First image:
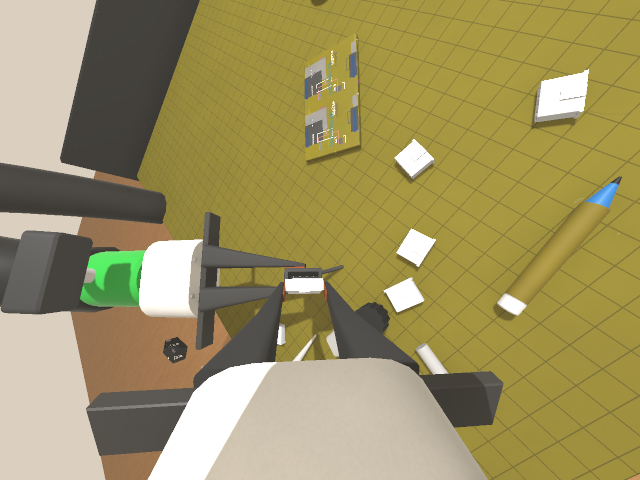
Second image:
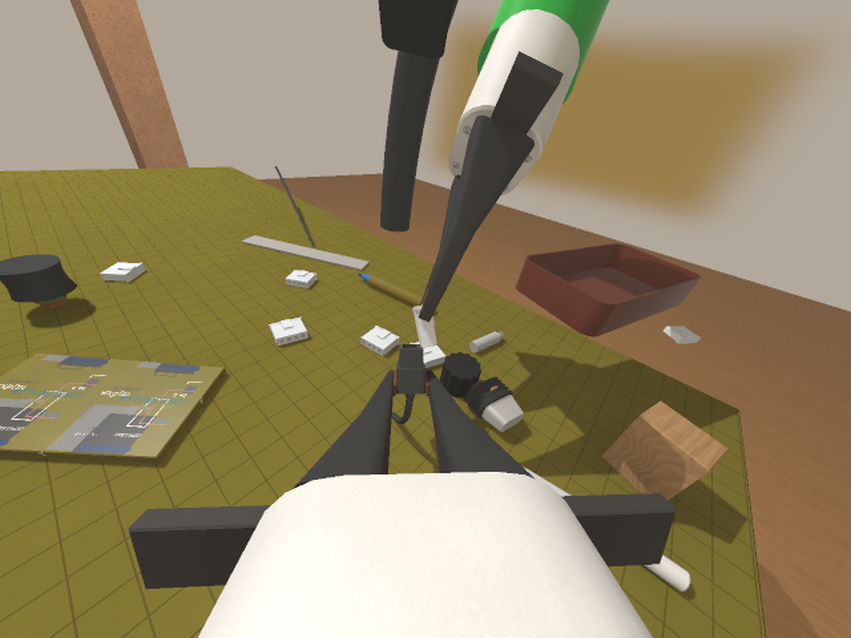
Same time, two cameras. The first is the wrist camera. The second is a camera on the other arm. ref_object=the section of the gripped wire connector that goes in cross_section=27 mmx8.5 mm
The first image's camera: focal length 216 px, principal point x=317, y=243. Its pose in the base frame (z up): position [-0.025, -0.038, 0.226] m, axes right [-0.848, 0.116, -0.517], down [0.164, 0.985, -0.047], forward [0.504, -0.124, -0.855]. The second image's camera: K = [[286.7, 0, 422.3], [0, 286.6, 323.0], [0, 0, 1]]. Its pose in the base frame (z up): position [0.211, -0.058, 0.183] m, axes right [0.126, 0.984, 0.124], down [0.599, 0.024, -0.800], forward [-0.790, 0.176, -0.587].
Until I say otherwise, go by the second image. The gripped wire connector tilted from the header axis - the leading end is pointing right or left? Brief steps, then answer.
Leading end at x=427, y=344
20 mm back along its center line: x=421, y=311
If it were straight, that would be at x=428, y=310
The difference has a component of 6.5 px left
At about 1.69 px/mm, that's 6.5 / 1.69 = 3.8 mm
Its rear end leans asin(3.8 / 20) = 11° that way, so its leading end points right
Final answer: Right
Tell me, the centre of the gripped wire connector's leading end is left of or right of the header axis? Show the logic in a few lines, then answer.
Leading end at x=427, y=344, header at x=410, y=346
Gap along the axis ≈ 1.1 mm
Pushed straight in, it lands at x=427, y=346
Its miss has a component of 17.1 px right
Scale that way ≈ 1.69 px/mm
Offset = 17.1 / 1.69 = 10.1 mm
Final answer: Right
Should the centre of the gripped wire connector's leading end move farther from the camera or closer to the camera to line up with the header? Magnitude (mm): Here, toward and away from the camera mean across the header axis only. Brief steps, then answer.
Leading end at x=427, y=344, header at x=410, y=346
Gap along the axis ≈ 1.1 mm
Pushed straight in, it lands at x=427, y=346
Its miss has a component of 0.2 px farther from the camera
Scale that way ≈ 0.14 px/mm
Offset = 0.2 / 0.14 = 1.4 mm
Final answer: 1.4 mm closer
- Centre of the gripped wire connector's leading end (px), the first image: x=304, y=288
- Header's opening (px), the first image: x=303, y=276
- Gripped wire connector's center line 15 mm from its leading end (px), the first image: x=304, y=286
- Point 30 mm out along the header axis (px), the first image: x=304, y=276
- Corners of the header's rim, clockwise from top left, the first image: x=287, y=271, x=319, y=271, x=319, y=281, x=287, y=282
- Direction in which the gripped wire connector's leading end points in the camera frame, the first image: [-0.07, 0.34, 0.94]
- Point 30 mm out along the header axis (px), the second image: x=411, y=295
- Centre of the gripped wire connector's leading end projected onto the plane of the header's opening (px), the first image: x=304, y=288
